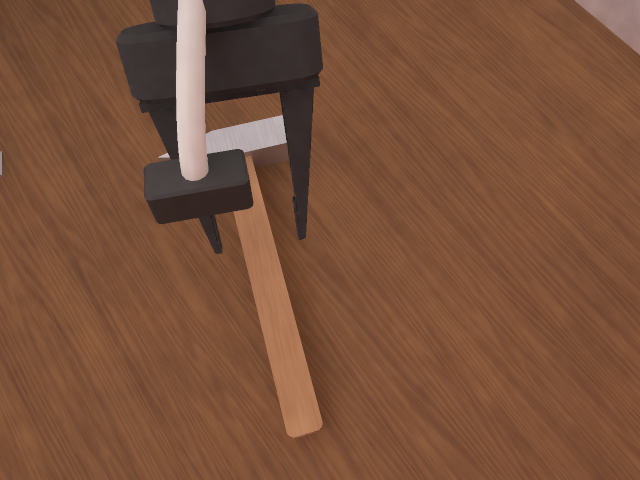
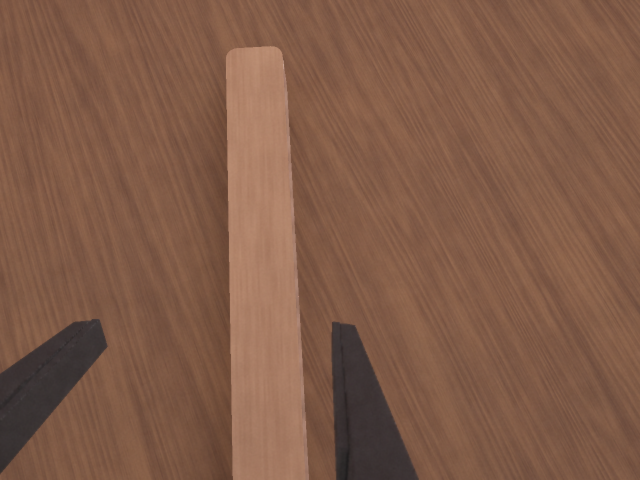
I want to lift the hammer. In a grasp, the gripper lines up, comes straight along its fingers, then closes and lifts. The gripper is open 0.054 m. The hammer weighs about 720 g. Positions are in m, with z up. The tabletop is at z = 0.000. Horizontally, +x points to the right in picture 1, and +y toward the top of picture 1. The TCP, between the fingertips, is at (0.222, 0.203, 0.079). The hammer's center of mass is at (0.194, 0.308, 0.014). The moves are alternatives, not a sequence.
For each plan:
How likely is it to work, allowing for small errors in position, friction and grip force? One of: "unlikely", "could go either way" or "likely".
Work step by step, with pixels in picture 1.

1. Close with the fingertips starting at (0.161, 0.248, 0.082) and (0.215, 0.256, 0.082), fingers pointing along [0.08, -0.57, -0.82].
Open fingertips: (180, 185) and (253, 177)
Their height above the table: 0.082 m
Way in: clear.
Between the pads: nothing. They close 0.070 m short of it.
Answer: unlikely

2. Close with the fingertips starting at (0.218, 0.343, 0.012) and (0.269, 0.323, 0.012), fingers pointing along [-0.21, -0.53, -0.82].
Open fingertips: (270, 133) and (323, 151)
Their height above the table: 0.012 m
Way in: a finger hits the hammer at (270, 120).
Answer: unlikely
